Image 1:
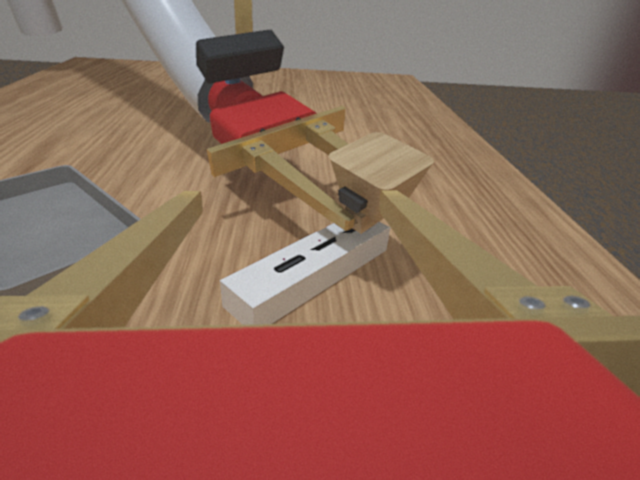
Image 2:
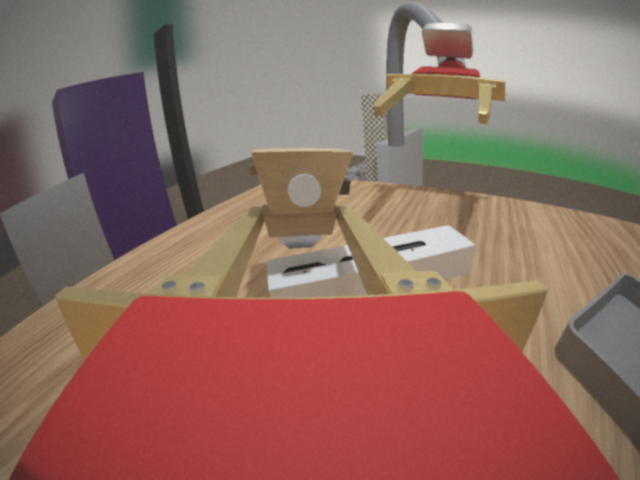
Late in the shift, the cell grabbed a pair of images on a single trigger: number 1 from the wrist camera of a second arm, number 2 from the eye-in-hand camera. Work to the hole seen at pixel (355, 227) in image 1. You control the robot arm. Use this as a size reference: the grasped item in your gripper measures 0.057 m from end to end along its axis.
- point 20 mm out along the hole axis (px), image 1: [359, 203]
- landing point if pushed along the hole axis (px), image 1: [368, 235]
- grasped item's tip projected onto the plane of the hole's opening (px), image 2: [301, 256]
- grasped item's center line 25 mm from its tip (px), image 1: [374, 199]
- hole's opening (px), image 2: [303, 267]
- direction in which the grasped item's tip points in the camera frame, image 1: [-0.04, 0.72, 0.69]
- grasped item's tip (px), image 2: [299, 247]
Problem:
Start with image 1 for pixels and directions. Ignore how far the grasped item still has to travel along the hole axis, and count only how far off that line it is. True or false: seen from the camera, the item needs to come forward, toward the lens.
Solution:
False
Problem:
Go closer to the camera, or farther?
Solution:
Farther.
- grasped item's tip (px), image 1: [369, 227]
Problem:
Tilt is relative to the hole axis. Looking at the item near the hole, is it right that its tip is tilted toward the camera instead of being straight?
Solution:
No
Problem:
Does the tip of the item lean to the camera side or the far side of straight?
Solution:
It leans to the far side, by 10°.
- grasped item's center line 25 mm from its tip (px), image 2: [299, 206]
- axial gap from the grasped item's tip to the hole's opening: 6.1 mm
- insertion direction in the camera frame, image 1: [-0.06, 0.83, 0.56]
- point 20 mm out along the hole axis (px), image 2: [299, 235]
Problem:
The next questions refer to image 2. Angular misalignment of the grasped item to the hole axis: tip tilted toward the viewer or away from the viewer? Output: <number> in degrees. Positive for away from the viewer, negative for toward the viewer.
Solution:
-6
